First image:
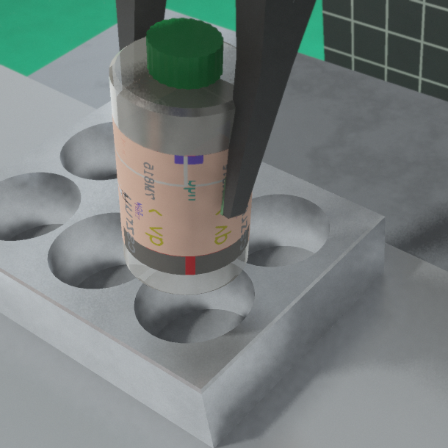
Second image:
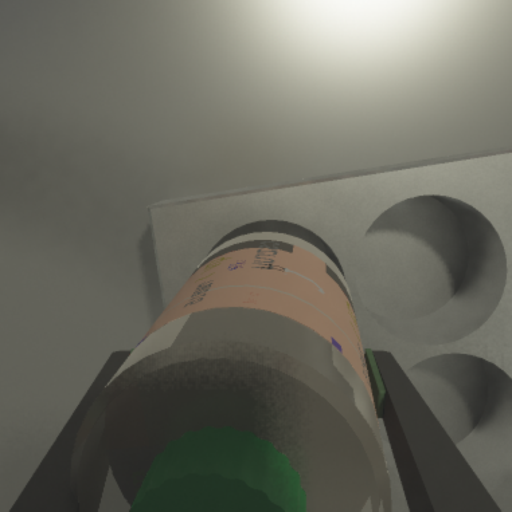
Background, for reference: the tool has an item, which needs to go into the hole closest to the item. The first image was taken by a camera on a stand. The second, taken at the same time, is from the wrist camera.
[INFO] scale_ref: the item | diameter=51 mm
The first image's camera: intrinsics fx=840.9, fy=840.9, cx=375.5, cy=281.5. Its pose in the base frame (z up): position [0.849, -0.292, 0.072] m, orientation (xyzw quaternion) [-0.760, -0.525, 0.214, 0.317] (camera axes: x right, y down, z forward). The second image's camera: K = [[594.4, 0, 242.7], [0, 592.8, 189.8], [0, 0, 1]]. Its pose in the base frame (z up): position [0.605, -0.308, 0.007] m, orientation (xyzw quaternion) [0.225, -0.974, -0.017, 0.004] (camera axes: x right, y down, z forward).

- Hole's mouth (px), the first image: (194, 298)
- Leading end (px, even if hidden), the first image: (187, 253)
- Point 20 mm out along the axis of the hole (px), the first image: (188, 265)
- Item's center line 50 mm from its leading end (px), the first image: (186, 160)
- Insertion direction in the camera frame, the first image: [-0.01, 0.71, 0.71]
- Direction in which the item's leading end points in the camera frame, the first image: [-0.15, 0.69, 0.71]
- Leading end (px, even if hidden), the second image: (268, 313)
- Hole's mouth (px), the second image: (271, 295)
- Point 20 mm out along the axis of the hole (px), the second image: (274, 308)
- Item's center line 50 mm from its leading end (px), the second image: (251, 386)
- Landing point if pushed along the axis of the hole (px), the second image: (264, 293)
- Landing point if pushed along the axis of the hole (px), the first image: (196, 301)
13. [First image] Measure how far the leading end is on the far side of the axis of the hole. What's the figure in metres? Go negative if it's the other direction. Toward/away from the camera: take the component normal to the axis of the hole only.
-0.0024
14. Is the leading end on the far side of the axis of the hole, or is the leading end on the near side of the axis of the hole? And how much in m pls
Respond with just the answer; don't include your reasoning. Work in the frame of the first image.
Near side, 0.0024 m
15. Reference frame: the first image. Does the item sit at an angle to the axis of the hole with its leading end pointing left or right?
Left
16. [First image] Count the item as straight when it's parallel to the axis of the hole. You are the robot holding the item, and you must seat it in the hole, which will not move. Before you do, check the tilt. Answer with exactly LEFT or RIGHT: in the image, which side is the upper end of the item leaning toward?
RIGHT
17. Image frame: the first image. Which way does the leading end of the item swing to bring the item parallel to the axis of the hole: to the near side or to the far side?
Near side
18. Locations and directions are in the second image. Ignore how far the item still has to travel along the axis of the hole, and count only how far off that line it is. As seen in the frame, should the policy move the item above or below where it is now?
Below
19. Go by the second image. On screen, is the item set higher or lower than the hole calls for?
higher
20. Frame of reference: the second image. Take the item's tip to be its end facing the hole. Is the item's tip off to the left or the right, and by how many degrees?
The right, 7°
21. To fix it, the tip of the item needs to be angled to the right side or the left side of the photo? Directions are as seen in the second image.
It needs to be angled to the left side.
